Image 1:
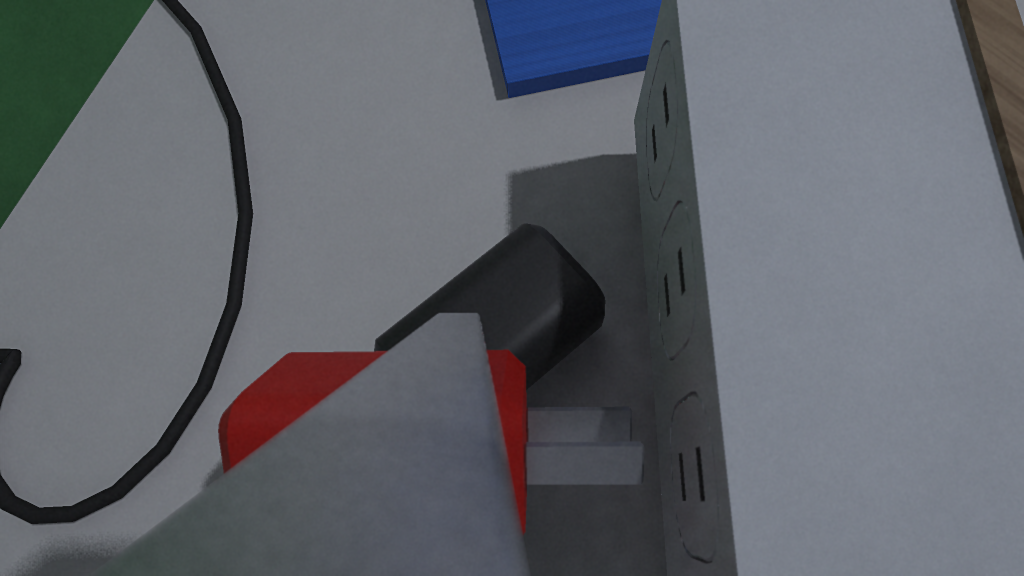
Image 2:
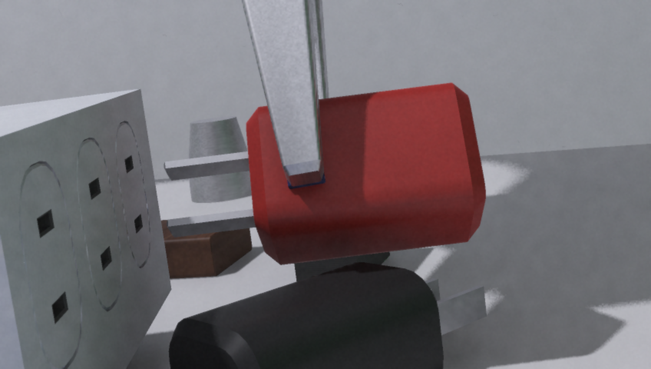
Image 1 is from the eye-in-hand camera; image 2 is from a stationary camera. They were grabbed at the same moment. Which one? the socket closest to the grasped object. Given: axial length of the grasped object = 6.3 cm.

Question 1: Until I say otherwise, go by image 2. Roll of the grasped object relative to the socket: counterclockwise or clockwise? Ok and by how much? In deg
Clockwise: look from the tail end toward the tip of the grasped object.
clockwise, 32°
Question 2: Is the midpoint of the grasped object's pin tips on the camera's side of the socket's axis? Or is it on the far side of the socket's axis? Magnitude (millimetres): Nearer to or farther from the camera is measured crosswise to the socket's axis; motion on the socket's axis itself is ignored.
camera's side, 5 mm
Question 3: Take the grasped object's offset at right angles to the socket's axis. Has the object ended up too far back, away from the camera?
No
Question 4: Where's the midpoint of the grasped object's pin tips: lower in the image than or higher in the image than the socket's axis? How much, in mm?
lower, 2 mm
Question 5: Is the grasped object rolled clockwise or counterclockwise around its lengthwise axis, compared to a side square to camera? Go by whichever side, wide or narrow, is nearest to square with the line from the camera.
clockwise
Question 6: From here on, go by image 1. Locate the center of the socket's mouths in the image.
[690, 475]
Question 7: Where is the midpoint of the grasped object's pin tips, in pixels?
[637, 443]
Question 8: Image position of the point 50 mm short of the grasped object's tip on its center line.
[332, 444]
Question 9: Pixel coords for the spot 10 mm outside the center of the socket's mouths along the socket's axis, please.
[626, 475]
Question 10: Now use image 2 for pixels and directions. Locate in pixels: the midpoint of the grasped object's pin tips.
[168, 199]
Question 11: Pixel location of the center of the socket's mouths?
[133, 194]
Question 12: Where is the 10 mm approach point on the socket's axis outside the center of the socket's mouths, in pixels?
[181, 188]
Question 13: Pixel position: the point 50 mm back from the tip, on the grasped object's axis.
[411, 169]
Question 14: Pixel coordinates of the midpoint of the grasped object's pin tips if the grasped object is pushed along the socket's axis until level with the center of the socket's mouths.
[130, 204]
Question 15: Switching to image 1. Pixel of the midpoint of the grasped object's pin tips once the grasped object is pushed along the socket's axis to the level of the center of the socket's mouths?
[686, 442]
